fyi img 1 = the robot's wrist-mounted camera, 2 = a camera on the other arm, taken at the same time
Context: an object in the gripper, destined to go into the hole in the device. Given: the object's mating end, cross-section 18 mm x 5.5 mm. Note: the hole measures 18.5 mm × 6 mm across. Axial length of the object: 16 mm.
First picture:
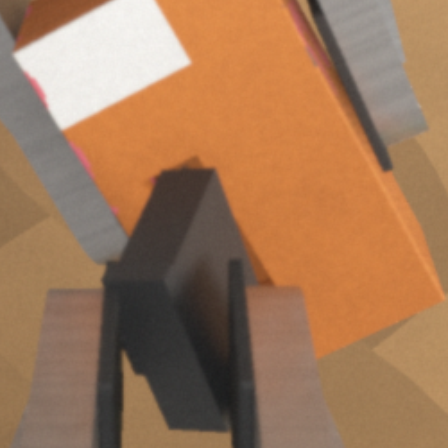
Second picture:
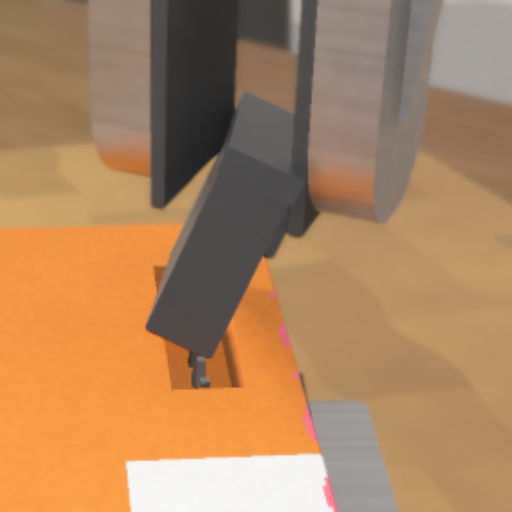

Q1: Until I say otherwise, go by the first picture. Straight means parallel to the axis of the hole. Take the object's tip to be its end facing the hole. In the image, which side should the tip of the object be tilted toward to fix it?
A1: Left
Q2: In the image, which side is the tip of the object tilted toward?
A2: Right
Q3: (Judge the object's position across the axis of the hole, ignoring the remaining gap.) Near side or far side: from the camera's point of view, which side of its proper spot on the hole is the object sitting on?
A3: Near side
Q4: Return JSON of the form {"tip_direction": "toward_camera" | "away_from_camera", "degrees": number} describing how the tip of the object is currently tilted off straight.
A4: {"tip_direction": "toward_camera", "degrees": 17}
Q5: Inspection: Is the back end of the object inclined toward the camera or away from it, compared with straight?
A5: The back end is inclined 17° away from the camera.
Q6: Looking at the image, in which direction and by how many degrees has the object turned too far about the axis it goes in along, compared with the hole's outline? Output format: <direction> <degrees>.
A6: clockwise 14
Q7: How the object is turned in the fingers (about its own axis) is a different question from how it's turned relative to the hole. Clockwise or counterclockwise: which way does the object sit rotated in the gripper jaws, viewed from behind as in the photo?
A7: Counterclockwise
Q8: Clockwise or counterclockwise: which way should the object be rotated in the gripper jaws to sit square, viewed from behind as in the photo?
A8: Clockwise
